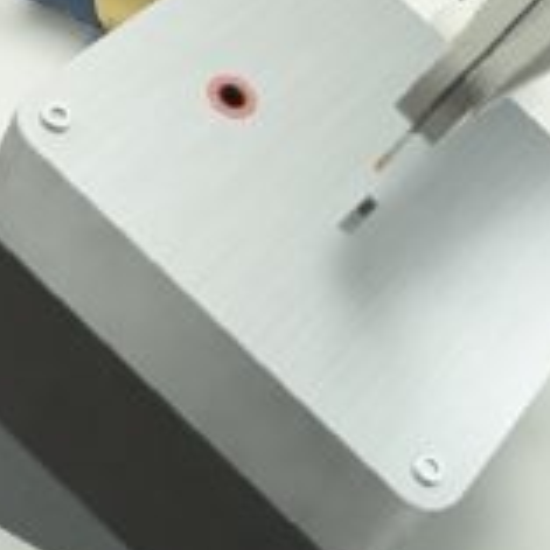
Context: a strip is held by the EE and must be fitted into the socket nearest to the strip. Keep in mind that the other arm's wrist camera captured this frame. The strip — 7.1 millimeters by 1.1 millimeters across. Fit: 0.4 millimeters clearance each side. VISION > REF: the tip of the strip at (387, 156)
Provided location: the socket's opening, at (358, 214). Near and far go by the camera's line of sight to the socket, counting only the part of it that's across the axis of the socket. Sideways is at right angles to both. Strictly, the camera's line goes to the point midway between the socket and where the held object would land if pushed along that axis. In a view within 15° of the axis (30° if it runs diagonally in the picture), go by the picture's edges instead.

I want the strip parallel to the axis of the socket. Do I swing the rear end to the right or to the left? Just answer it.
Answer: left
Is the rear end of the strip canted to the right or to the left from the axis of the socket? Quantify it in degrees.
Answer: 3 deg right
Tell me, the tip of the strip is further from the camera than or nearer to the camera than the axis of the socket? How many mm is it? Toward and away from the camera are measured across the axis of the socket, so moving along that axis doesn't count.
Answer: 2.3 mm further
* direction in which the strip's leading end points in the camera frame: [-0.47, 0.53, 0.71]
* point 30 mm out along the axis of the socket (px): (457, 97)
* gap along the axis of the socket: 10.8 mm
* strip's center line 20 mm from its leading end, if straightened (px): (455, 74)
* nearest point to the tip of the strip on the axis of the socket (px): (392, 175)
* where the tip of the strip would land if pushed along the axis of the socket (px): (355, 196)
